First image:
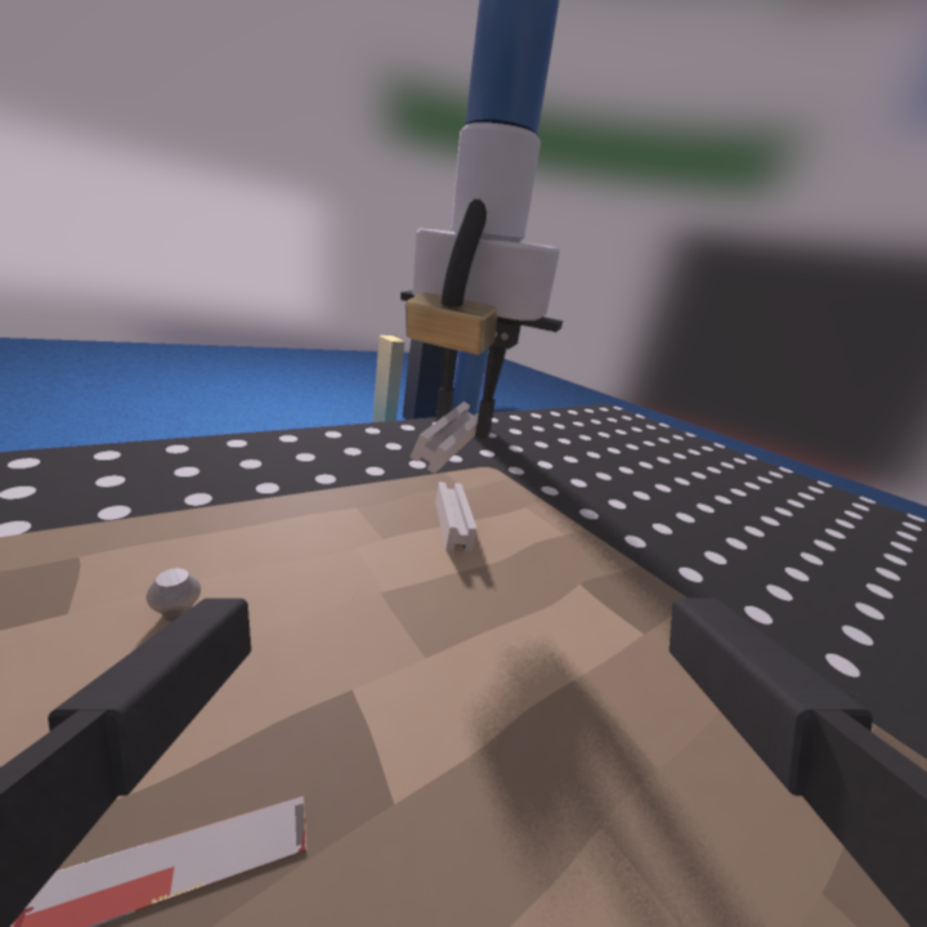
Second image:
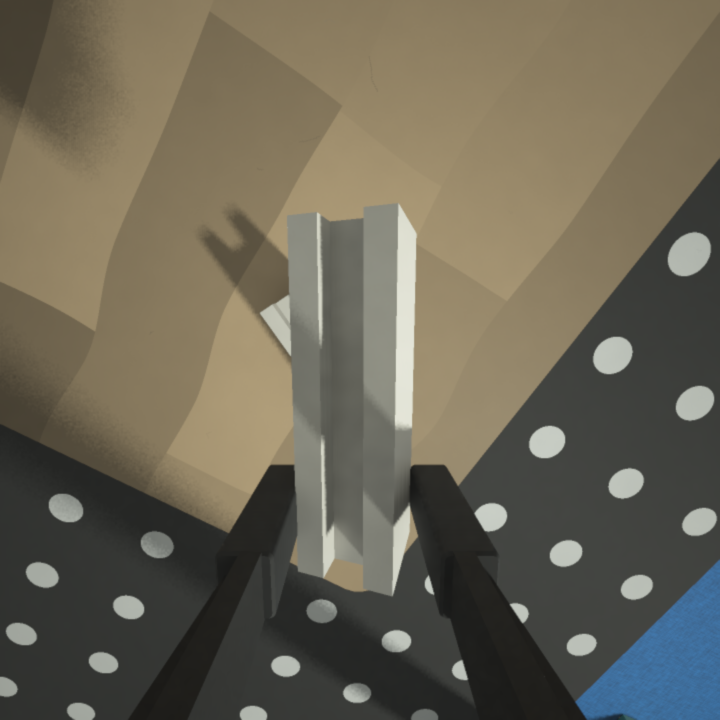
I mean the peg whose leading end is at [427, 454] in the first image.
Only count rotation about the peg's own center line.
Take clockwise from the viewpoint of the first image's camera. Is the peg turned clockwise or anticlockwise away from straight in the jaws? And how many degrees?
clockwise, 18°

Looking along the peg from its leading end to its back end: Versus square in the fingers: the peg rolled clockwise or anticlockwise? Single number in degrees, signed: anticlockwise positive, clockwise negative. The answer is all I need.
-18

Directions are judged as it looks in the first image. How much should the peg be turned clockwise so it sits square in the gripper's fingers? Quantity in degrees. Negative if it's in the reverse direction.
-18
